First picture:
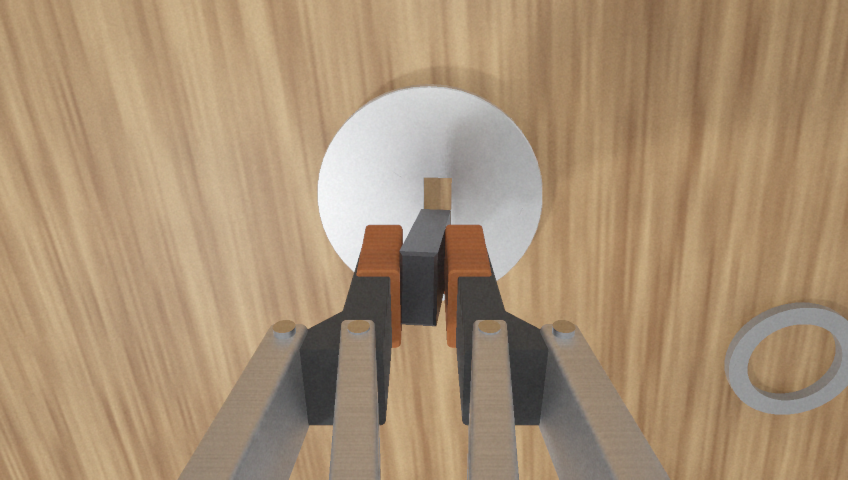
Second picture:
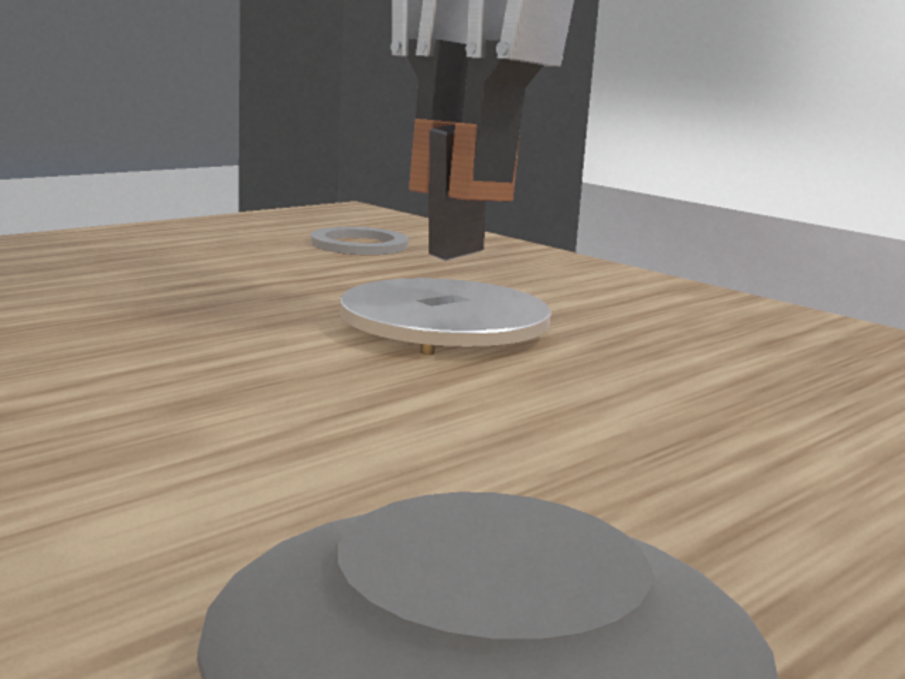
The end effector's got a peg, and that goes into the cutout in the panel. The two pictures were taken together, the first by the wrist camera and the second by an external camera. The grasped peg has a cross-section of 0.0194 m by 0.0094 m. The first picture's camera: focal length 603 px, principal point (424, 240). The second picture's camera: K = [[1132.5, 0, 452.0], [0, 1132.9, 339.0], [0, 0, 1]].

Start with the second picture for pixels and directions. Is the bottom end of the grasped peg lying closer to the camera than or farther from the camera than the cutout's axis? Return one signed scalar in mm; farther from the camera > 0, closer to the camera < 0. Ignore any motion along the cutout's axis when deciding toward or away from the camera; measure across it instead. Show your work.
The second picture: tip at (456, 253), cutout at (443, 300)
The first picture: tip at (435, 238), cutout at (437, 205)
Let g be the gap along the axis, d the offset away from the second picture's camera, and s the offset to the right in the second picture
s ≈ 3.9 mm
In the second picture it looks 17.7 mm out along the axis: 0.97 g + 0.24 d = 17.7
In the first picture it looks 0.3 mm across the axis (right is positive): 0.79 d - 0.61 s = 0.3
Solving: g = 17.4 mm, d = 3.4 mm
Answer: 3.4

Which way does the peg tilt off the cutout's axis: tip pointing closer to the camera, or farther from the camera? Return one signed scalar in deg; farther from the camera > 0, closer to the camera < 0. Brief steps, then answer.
If it were straight, the peg would be seen about 78° from end-on
It's seen about 71° from end-on
Its rear end leans 78 - 71 = 7° closer to the camera, so its tip points farther from the camera
Answer: 7

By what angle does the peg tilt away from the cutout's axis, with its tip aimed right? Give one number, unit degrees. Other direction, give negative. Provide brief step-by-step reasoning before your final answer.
Tip at (456, 253)
10 mm back along its center line: (456, 227)
If it were straight, that would be at (458, 227)
The difference has a component of 1.2 px left
At about 2.71 px/mm, that's 1.2 / 2.71 = 0.4 mm
Its rear end leans asin(0.4 / 10) = 2° that way, so its tip points right
Answer: 2

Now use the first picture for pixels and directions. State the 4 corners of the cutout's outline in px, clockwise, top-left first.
(423, 177), (451, 177), (450, 231), (423, 231)

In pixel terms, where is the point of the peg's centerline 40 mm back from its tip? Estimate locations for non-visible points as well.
(421, 280)

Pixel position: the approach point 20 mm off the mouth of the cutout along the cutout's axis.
(435, 226)

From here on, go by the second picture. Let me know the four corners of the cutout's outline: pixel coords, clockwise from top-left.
(414, 300), (454, 294), (471, 300), (431, 306)

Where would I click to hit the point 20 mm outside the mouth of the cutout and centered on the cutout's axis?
(446, 247)

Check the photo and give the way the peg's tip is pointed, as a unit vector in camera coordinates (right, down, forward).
[-0.01, 0.92, 0.39]

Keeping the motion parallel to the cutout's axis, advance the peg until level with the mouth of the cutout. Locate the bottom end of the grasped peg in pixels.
(453, 298)

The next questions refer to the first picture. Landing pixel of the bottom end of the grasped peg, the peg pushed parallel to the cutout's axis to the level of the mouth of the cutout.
(437, 219)

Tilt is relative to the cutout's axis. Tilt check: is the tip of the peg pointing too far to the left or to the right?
right

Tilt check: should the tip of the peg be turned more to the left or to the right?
left
